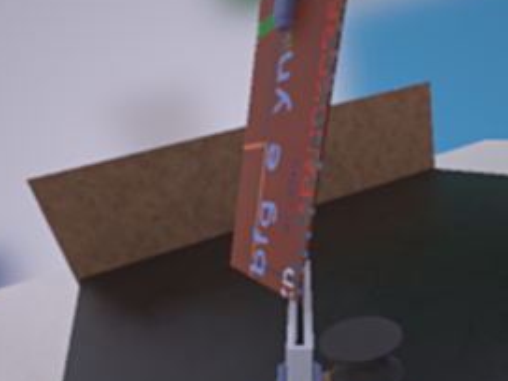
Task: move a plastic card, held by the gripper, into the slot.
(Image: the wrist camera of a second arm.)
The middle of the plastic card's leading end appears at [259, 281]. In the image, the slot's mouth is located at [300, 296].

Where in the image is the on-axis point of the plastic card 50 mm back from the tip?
[281, 109]
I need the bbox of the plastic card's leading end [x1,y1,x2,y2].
[231, 265, 297, 302]
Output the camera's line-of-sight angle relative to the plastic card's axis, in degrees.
79.9°
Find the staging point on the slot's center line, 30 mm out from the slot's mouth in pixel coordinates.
[300, 203]
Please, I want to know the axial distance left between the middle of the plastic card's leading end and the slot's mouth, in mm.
5.6 mm
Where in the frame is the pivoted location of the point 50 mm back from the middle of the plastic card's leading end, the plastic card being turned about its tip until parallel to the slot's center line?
[250, 102]
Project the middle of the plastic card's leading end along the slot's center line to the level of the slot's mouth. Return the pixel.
[260, 297]
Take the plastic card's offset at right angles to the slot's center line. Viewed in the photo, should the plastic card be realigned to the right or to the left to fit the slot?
Right
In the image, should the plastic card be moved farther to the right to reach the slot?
Yes
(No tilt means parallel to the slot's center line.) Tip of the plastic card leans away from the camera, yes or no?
No
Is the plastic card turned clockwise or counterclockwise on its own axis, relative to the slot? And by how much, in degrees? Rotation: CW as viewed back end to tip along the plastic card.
counterclockwise, 26.4°
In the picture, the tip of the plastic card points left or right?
left
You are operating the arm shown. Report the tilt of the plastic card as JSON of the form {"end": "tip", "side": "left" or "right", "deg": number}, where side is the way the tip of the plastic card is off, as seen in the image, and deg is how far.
{"end": "tip", "side": "left", "deg": 9.3}
